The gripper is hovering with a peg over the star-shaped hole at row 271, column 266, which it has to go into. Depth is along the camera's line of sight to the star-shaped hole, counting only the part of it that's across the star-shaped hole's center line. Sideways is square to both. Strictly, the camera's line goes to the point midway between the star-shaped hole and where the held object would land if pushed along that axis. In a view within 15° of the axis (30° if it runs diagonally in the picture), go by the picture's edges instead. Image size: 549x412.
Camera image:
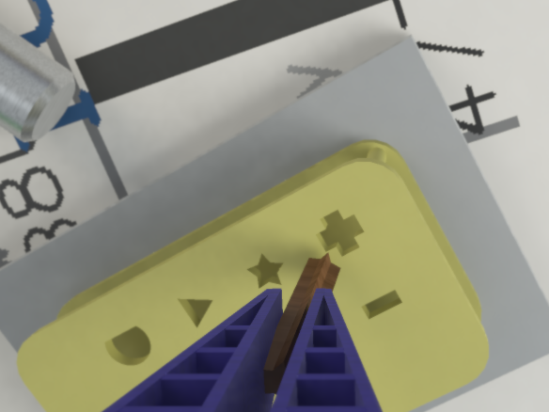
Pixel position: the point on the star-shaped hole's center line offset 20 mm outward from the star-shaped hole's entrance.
[251, 301]

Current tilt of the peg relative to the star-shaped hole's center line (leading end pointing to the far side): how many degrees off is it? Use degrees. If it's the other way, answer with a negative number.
-1

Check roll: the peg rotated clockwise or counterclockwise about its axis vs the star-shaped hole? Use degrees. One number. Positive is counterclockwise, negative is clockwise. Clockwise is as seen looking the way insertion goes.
-29

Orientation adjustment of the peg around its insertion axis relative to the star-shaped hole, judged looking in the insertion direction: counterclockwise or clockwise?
counterclockwise

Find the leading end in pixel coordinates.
[323, 267]

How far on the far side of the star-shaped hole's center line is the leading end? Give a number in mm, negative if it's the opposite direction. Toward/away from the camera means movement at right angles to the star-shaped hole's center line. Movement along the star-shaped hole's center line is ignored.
-7.8

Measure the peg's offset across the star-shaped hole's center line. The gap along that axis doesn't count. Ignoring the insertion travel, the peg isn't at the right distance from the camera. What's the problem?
It's too close to the camera.

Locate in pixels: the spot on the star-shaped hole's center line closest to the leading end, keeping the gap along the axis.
[264, 275]

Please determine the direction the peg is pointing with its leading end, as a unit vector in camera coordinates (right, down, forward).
[0.06, -0.37, 0.93]

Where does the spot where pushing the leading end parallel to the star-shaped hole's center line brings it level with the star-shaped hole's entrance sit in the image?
[324, 264]

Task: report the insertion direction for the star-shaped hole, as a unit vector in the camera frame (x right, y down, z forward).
[0.03, -0.36, 0.93]

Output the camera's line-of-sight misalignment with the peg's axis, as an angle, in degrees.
21

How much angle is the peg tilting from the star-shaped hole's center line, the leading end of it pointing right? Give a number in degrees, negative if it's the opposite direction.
1

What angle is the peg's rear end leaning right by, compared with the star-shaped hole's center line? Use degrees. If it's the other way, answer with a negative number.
-1

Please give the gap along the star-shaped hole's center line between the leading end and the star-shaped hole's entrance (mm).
2.7
